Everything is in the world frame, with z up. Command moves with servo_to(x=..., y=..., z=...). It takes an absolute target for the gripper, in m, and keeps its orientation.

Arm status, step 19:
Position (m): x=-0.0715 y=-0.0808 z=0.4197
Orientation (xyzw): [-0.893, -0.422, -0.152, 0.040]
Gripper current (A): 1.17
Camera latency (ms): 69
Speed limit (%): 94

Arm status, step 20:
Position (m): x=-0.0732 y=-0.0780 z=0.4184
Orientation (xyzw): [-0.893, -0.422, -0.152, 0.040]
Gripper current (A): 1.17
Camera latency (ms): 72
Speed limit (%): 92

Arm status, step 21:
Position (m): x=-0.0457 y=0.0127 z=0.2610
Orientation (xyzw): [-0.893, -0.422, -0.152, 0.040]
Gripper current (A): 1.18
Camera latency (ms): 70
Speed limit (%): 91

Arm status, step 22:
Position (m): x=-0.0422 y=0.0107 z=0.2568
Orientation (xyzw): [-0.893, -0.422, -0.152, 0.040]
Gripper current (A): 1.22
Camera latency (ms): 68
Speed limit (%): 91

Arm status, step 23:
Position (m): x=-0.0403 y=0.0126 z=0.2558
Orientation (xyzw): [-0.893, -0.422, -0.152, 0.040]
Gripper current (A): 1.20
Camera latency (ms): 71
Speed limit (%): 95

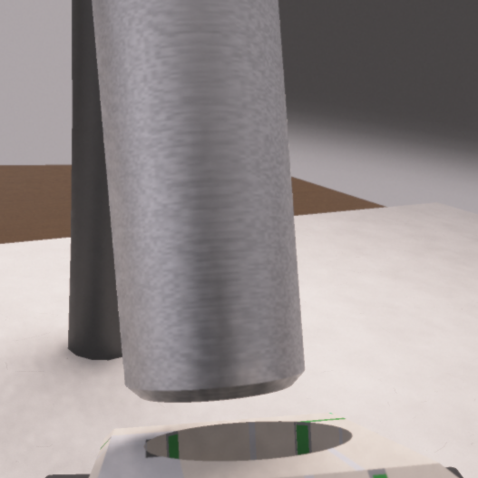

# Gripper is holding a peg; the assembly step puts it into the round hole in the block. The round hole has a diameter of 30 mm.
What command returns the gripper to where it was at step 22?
servo_to(x=-0.0422, y=0.0107, z=0.2568)
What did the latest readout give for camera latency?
71 ms
